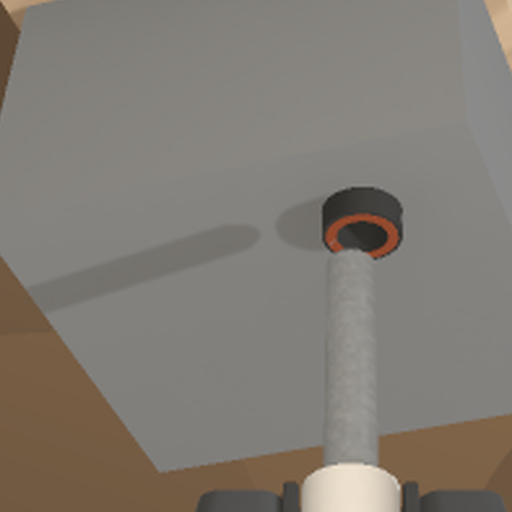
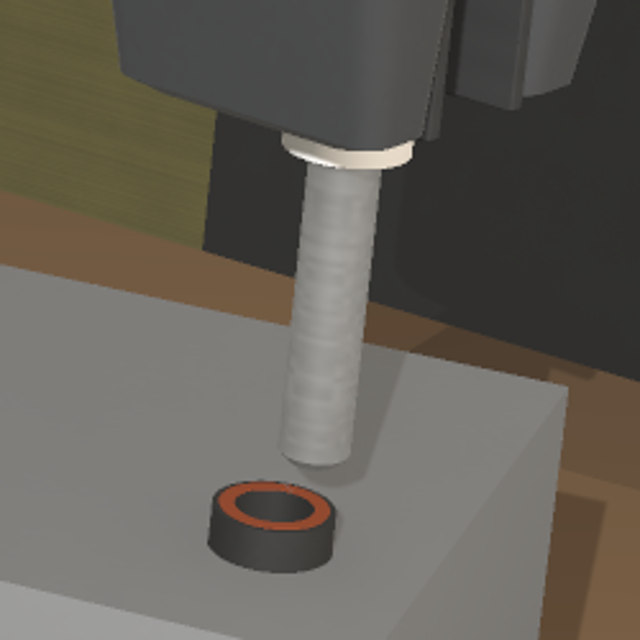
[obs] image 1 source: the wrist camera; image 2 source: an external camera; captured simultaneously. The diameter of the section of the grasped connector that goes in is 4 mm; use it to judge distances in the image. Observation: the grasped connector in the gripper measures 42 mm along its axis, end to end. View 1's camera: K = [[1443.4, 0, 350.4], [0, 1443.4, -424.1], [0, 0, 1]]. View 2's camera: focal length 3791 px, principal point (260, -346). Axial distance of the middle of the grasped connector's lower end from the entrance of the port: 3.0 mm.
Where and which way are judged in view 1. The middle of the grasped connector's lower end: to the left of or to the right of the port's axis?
left
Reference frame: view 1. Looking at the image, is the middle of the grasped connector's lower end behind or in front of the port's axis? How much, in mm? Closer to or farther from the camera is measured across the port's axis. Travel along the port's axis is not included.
1.6 mm in front
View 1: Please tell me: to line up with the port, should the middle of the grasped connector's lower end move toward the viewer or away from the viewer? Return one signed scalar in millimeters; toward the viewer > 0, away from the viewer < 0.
-1.6
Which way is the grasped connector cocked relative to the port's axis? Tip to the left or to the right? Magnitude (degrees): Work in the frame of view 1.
0°
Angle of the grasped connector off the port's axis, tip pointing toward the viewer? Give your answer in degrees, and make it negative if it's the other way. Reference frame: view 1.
0
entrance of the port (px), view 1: (362, 236)
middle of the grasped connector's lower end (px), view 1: (350, 257)
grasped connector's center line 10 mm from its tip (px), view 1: (350, 378)
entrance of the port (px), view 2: (274, 506)
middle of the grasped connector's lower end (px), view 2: (312, 460)
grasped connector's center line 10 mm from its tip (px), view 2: (331, 287)
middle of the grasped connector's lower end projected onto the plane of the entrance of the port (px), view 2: (307, 510)
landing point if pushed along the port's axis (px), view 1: (350, 225)
